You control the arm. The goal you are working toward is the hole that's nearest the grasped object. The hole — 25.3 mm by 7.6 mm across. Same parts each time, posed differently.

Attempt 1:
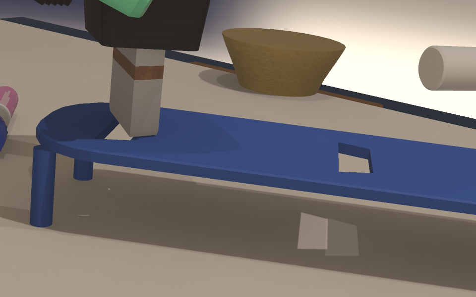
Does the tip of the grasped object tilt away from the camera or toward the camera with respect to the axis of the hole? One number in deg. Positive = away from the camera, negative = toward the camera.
0.0
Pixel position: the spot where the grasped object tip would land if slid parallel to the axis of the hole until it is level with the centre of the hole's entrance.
(133, 125)
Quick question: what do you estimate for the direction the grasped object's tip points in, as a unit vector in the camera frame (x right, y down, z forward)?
[-0.11, 0.96, 0.27]

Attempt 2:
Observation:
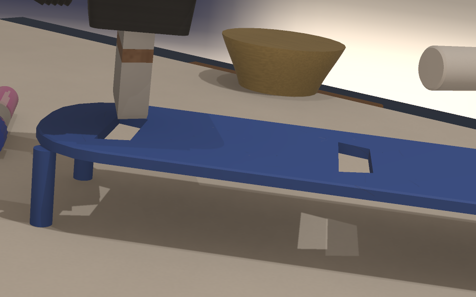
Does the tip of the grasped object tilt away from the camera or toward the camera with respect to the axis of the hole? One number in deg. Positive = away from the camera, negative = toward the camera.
0.3
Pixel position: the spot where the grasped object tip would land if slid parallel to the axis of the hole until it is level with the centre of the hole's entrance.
(128, 121)
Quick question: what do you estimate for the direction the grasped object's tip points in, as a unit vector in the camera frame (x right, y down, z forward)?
[-0.11, 0.95, 0.28]

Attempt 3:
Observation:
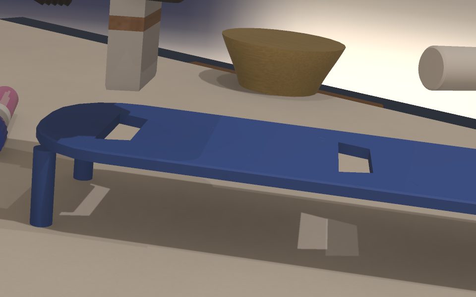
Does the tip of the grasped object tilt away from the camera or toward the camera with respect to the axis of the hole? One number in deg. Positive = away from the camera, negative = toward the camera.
-0.4
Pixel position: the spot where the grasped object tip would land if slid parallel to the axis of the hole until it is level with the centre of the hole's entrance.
(129, 129)
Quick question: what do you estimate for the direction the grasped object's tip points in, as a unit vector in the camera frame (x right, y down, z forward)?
[-0.10, 0.96, 0.27]

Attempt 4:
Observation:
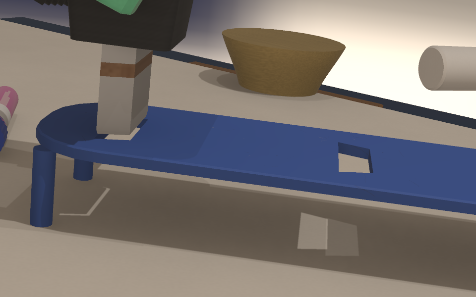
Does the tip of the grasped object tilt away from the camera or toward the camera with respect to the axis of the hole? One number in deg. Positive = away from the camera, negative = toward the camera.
0.0
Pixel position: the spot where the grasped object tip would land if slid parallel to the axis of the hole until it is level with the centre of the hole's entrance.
(123, 127)
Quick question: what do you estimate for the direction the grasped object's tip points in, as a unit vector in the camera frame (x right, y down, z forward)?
[-0.11, 0.96, 0.27]

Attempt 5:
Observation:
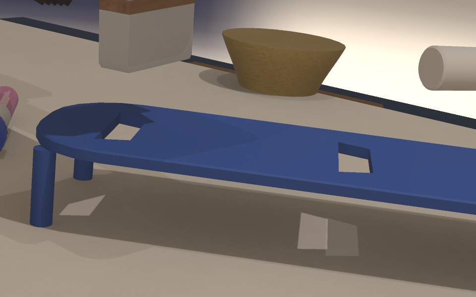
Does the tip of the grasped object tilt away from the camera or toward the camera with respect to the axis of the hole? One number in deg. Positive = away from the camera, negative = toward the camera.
6.7
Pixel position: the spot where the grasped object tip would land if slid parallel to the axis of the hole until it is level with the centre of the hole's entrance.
(144, 130)
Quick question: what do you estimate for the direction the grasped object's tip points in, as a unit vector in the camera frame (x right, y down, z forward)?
[-0.07, 0.92, 0.39]

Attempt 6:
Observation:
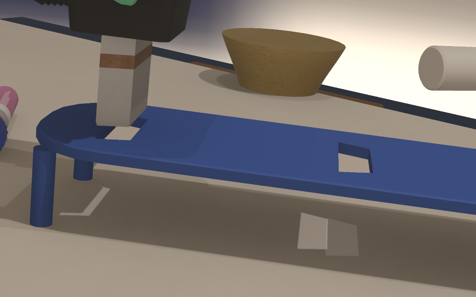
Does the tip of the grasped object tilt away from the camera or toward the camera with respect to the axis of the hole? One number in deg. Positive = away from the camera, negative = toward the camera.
-0.3
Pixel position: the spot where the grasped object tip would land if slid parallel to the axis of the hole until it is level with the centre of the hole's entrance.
(122, 127)
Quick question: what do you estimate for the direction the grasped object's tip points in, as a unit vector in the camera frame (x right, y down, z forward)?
[-0.11, 0.96, 0.27]

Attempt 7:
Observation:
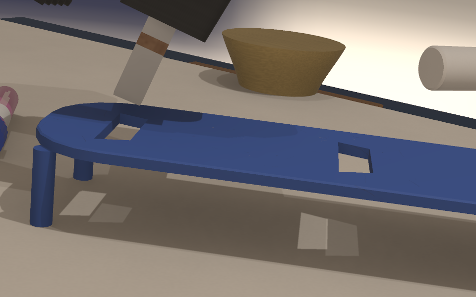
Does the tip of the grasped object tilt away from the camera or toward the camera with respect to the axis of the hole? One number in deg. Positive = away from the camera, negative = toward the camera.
-7.4
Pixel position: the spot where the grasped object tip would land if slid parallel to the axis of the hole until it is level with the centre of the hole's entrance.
(127, 111)
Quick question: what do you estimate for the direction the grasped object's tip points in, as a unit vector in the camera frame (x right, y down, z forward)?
[-0.43, 0.90, 0.09]

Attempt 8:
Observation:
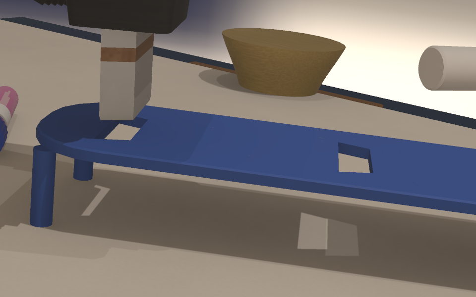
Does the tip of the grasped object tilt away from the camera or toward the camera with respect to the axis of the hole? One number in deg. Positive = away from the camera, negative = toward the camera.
1.3
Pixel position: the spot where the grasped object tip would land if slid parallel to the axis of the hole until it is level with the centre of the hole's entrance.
(125, 129)
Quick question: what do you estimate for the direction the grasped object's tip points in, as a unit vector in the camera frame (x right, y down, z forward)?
[-0.07, 0.95, 0.30]
